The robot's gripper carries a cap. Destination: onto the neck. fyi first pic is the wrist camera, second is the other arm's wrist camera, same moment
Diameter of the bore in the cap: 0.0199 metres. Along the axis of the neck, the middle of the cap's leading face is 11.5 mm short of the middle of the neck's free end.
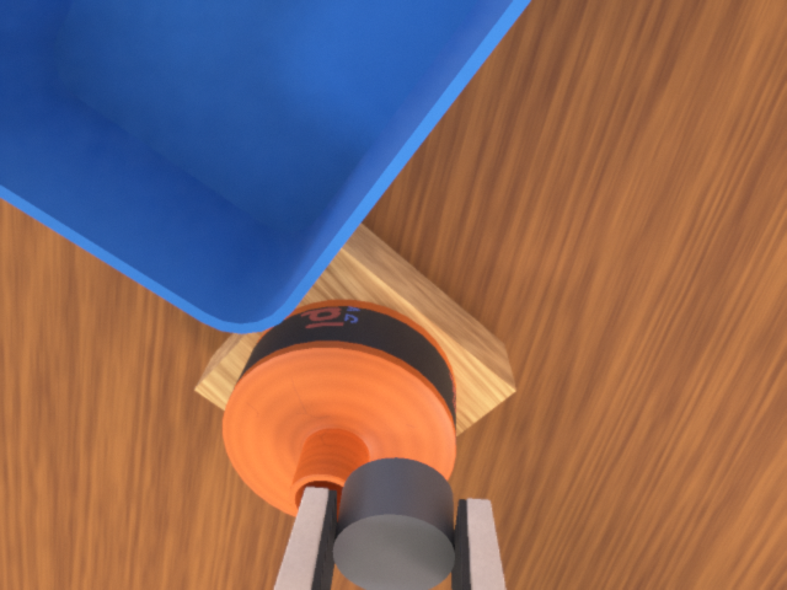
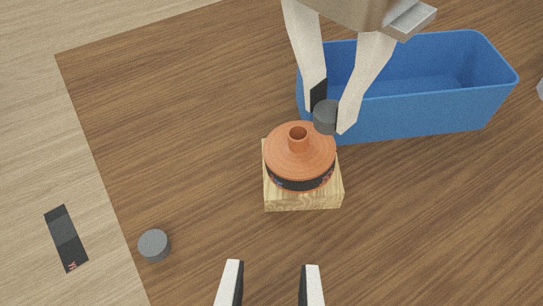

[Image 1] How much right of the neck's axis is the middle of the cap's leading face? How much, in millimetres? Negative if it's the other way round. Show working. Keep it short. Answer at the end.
Leading end at (397, 497), neck at (324, 502)
Gap along the axis ≈ 11.5 mm
Pushed straight on, it lands at (401, 459)
Its miss has a component of 68.1 px right
Scale that way ≈ 4.25 px/mm
Offset = 68.1 / 4.25 = 16.0 mm
Answer: +16.0
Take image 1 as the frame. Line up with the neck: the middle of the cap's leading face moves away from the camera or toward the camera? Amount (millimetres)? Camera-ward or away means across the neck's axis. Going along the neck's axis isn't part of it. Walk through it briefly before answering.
Image 1: leading end at (397, 497), neck at (324, 502)
Image 2: leading end at (328, 123), neck at (298, 132)
Let g be the gap along the axis, d the offset away from image 1's camera, and s the offset to the right in image 1
s ≈ 16.0 mm
In image 1 it looks -4.2 mm out along the axis: 0.74 g + 0.67 d - 0.04 s = -4.2
In image 2 it looks 5.4 mm out along the axis: 0.64 g - 0.44 d - 0.63 s = 5.4
Solving: g = 11.7 mm, d = -18.2 mm
Answer: 18.2 mm away
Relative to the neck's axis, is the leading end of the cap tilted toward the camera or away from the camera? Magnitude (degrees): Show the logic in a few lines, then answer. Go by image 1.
Leading end at (397, 497)
10 mm back along its center line: (395, 536)
If it were straight, that would be at (393, 535)
The difference has a component of 0.7 px away from the camera
At about 3.47 px/mm, that's 0.7 / 3.47 = 0.2 mm
Its rear end leans asin(0.2 / 10) = 1° that way, so its leading end points toward the camera
Answer: 1 degree toward
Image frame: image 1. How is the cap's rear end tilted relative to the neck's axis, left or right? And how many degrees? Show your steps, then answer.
Leading end at (397, 497)
10 mm back along its center line: (395, 536)
If it were straight, that would be at (393, 535)
The difference has a component of 1.8 px right
At about 5.0 px/mm, that's 1.8 / 5.0 = 0.4 mm
Its rear end leans asin(0.4 / 10) = 2° that way, so its leading end points left
Answer: 2 degrees right
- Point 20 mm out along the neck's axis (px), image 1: (308, 573)
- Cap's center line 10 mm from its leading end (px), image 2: (329, 115)
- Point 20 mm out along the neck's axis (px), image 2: (296, 116)
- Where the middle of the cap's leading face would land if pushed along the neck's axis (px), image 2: (328, 133)
